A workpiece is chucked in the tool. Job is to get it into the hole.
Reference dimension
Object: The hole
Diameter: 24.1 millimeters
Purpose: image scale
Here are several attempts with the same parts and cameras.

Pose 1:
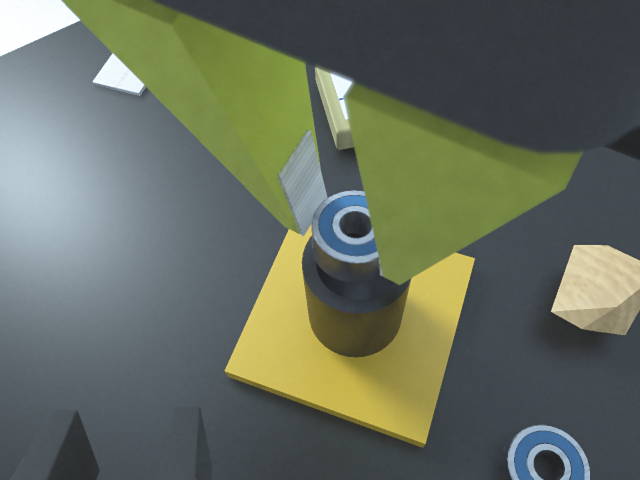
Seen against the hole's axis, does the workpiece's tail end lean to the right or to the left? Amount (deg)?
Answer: 2 degrees right
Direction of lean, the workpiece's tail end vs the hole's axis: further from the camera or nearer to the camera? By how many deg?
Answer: 4 degrees further
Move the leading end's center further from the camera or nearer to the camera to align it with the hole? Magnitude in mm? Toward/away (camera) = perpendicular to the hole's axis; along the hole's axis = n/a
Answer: 2.1 mm nearer
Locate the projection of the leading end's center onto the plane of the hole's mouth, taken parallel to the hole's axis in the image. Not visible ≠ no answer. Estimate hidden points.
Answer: [353, 255]

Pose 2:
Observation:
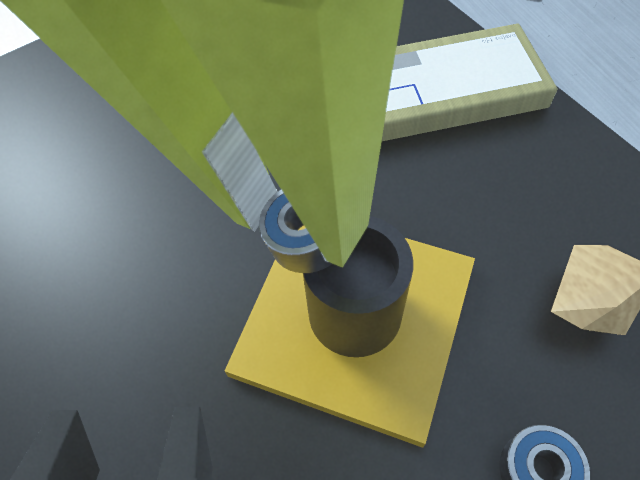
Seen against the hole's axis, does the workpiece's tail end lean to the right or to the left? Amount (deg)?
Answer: 12 degrees left
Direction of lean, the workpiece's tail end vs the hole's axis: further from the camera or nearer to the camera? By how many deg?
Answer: 2 degrees further
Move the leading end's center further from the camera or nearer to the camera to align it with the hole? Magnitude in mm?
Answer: 5.8 mm nearer
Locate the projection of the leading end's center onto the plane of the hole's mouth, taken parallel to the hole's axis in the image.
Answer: [310, 245]
